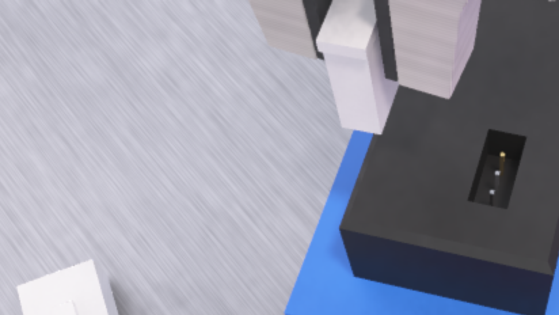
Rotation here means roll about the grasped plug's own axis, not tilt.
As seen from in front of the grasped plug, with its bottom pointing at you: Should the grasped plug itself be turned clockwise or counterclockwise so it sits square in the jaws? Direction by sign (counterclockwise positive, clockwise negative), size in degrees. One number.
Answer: 7
